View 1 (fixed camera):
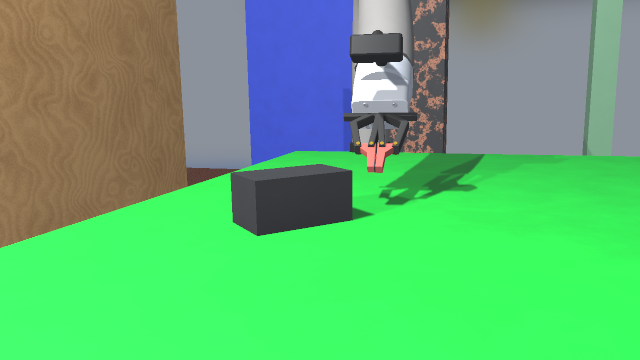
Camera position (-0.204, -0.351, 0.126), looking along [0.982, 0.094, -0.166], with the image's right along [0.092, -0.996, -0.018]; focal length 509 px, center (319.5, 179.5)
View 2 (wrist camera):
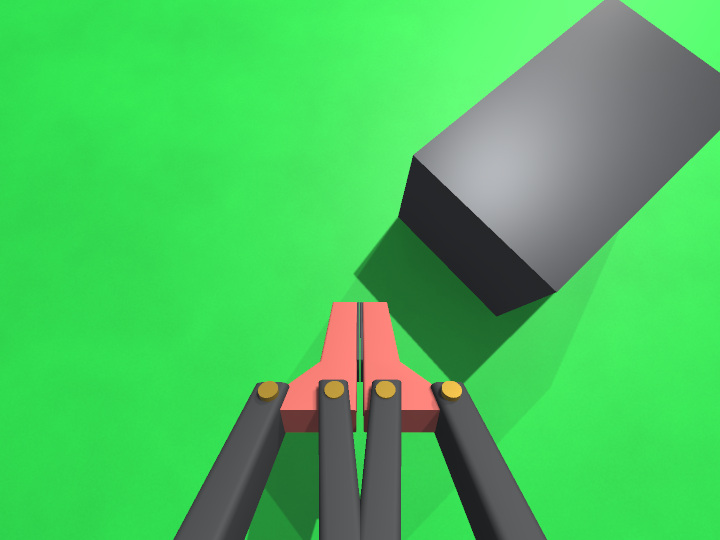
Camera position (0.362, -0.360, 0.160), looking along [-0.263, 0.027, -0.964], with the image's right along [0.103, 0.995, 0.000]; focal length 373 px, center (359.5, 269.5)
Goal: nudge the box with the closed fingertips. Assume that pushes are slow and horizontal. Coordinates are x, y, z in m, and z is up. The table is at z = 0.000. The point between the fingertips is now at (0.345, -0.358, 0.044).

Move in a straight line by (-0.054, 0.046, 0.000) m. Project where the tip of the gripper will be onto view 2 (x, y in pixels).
(474, 148)

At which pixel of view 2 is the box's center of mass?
(550, 165)

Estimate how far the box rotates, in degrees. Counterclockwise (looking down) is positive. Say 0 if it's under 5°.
-13

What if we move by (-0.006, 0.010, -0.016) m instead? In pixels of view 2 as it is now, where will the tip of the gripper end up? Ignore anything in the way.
(386, 299)

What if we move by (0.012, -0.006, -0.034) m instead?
(347, 357)

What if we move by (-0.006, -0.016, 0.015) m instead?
(301, 288)

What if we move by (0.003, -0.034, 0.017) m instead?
(232, 328)

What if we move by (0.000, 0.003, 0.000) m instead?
(370, 312)

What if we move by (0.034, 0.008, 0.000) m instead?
(398, 427)
